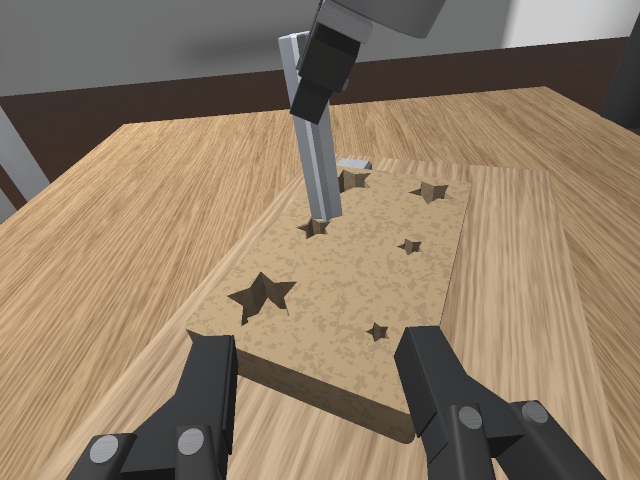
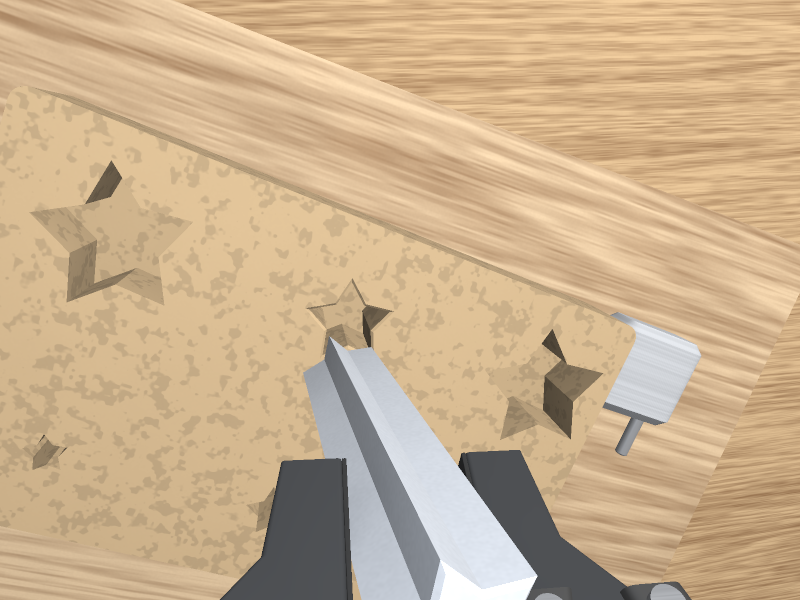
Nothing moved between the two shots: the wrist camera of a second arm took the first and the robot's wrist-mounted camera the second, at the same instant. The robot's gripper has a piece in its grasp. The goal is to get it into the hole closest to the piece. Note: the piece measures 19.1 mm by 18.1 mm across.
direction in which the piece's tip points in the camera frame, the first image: [0.15, 0.81, 0.56]

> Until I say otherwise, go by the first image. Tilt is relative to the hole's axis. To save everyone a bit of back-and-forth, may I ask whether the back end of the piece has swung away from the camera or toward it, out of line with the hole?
Away

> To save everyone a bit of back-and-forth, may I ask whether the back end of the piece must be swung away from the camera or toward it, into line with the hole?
Toward
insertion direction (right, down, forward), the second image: [-0.17, -0.25, 0.95]
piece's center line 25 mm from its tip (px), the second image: [356, 402]
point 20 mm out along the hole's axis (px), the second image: [356, 347]
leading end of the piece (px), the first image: [327, 215]

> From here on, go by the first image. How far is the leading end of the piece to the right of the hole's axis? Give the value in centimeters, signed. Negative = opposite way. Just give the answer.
0.87
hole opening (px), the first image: [315, 227]

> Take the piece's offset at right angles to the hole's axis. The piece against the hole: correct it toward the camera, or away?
away

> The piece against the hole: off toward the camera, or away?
toward the camera
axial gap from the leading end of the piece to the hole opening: 1.13 cm
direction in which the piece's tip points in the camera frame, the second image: [-0.23, -0.18, 0.96]
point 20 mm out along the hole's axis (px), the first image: [311, 201]

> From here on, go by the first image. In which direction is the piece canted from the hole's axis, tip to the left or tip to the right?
right

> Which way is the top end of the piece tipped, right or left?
It's tipped left.

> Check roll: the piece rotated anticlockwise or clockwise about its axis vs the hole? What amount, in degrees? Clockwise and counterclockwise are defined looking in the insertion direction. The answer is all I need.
21.5° anticlockwise

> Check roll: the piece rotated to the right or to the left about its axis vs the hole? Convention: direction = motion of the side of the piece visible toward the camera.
right
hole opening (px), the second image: [349, 323]
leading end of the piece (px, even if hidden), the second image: [340, 369]
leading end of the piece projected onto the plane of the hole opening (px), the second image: [337, 355]
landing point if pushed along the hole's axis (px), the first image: [328, 229]
